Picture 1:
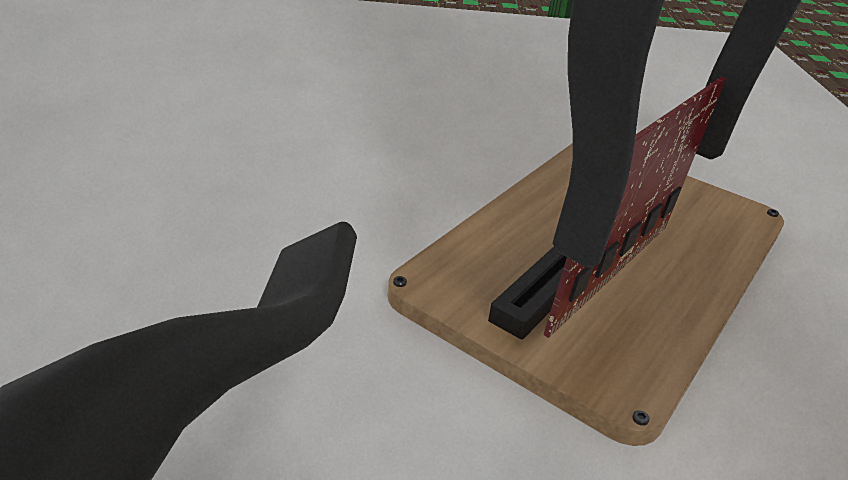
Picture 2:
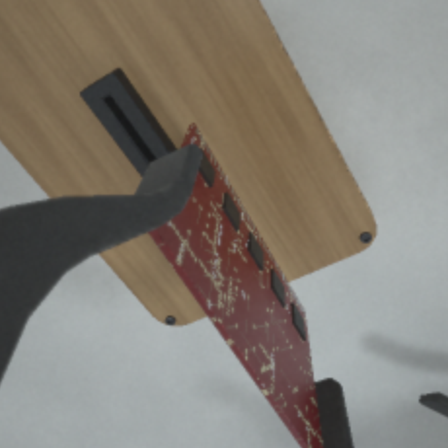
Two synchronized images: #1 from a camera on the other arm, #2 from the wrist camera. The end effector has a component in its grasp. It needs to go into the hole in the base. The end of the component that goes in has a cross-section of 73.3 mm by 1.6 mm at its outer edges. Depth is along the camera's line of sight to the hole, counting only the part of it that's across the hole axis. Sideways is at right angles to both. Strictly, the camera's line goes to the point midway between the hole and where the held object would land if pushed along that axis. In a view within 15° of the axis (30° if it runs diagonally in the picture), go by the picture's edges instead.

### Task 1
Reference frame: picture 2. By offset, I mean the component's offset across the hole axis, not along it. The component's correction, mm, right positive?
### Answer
-24.2 mm
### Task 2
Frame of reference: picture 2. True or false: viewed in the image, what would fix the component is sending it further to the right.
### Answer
False
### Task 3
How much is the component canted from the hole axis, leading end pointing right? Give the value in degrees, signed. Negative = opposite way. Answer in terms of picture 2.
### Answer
-2
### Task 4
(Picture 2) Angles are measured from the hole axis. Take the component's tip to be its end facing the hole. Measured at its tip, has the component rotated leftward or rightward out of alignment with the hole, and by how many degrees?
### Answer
Leftward, 2°
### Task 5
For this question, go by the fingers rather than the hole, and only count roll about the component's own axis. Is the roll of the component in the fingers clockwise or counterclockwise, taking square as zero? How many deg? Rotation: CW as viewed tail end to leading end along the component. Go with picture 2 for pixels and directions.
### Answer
0°
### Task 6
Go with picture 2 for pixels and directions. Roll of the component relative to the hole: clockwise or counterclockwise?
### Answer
Clockwise
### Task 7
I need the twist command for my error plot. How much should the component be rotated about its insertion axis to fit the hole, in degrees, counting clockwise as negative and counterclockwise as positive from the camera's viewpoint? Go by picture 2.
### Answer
3°
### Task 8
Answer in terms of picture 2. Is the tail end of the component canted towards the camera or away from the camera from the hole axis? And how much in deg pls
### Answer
Towards, 1°
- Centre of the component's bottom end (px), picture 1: (611, 275)
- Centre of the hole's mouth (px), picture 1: (574, 249)
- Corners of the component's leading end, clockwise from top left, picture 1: (546, 332), (659, 228), (663, 230), (551, 335)
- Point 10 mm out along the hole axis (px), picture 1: (580, 224)
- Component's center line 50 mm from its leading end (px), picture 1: (666, 123)
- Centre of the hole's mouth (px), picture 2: (178, 197)
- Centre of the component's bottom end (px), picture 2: (253, 226)
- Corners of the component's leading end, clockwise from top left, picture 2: (192, 129), (197, 126), (303, 306), (298, 308)
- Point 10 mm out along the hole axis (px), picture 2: (172, 214)
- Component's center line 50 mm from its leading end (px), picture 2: (250, 359)
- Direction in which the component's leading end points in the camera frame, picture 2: [0.00, -0.43, 0.90]
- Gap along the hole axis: 8.5 mm
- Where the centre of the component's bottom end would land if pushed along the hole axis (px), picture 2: (254, 211)
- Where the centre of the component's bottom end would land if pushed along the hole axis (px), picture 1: (604, 297)
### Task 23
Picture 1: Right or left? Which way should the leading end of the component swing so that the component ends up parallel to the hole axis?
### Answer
Right
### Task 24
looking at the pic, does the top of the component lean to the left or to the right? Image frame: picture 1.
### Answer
right
